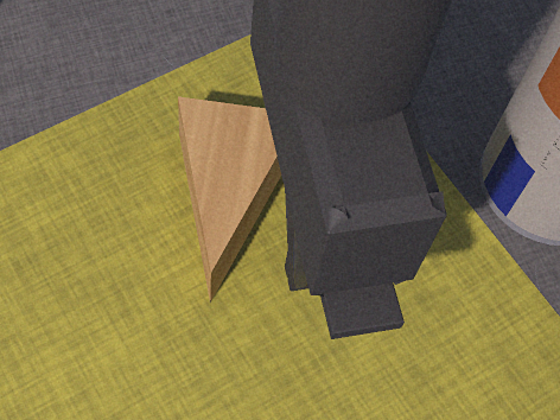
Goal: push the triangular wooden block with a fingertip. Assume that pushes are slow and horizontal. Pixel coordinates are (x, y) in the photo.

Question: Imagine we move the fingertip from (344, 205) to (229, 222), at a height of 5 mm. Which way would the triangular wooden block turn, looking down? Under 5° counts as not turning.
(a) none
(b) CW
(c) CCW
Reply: b
